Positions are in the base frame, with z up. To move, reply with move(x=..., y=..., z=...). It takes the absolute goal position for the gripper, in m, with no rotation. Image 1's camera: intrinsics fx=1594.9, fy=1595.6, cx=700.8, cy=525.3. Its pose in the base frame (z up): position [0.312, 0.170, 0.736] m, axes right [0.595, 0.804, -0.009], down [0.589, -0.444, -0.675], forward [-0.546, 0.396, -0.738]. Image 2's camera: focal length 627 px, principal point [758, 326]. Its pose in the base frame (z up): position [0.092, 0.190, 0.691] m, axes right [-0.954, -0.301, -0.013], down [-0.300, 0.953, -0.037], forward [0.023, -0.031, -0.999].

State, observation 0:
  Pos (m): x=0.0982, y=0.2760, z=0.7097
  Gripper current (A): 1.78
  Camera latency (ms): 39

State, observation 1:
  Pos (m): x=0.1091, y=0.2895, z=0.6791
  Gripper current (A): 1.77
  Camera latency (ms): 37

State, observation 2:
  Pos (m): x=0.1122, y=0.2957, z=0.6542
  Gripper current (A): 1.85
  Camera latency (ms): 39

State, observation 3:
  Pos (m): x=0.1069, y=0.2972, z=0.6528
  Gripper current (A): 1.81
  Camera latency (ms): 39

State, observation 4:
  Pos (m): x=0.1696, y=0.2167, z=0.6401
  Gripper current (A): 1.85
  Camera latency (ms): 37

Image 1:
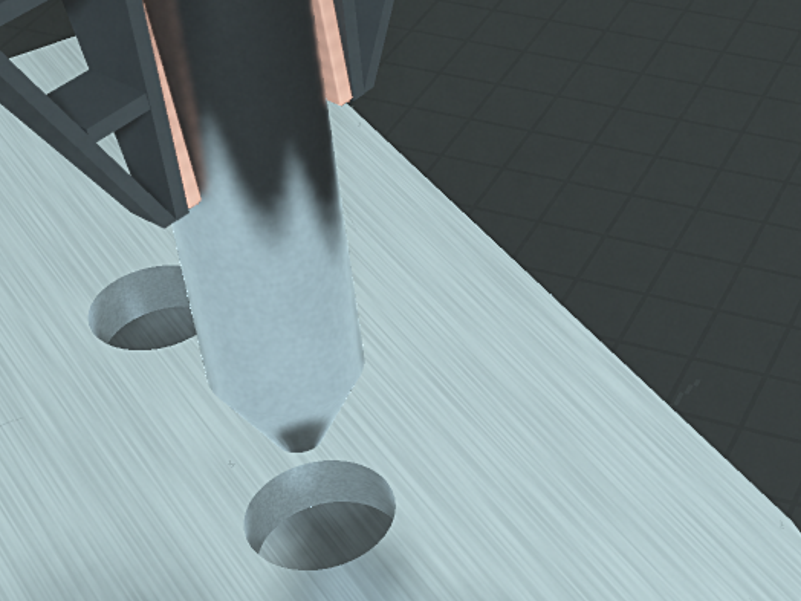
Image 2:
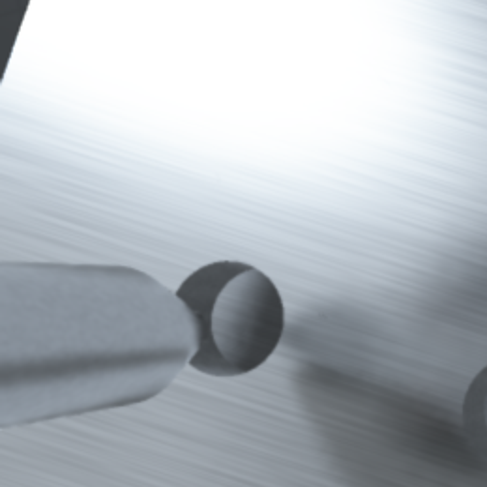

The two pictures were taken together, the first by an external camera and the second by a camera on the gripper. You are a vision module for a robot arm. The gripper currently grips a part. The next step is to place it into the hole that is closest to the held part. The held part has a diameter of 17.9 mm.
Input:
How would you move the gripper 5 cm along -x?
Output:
move(x=0.1196, y=0.2167, z=0.6401)

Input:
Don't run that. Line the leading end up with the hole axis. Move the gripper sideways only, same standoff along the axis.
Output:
move(x=0.1731, y=0.2156, z=0.6401)

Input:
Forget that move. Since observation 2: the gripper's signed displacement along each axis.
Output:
x=0.0574, y=-0.0790, z=-0.0141

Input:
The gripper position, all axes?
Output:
x=0.1696, y=0.2167, z=0.6401
